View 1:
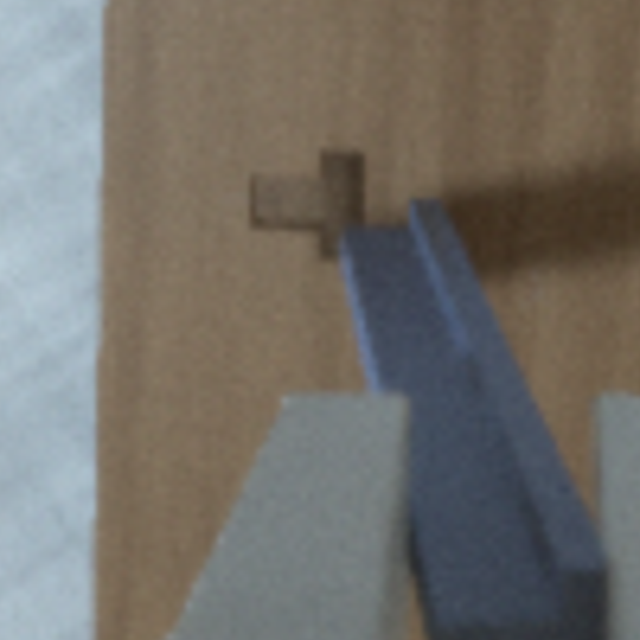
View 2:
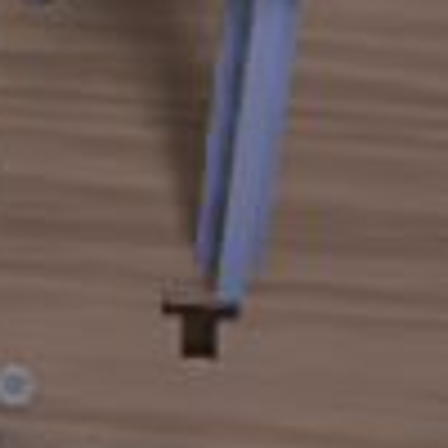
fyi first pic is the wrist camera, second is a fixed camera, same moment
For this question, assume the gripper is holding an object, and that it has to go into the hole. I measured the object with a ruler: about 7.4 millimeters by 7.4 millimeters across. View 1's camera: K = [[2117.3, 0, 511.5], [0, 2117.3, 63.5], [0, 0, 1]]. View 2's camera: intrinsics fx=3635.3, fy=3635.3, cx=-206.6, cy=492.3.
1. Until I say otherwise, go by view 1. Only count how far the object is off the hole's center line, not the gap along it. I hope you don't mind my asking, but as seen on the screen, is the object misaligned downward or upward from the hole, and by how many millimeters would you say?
Downward, 3 mm

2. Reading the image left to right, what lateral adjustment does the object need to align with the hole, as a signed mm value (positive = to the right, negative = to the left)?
-6 mm

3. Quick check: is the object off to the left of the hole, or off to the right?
It's off to the right.

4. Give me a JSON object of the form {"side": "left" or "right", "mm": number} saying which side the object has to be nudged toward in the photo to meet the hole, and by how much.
{"side": "left", "mm": 6}

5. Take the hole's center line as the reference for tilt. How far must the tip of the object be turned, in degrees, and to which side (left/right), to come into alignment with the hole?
7 degrees, right

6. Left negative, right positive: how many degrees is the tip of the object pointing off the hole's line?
-7°
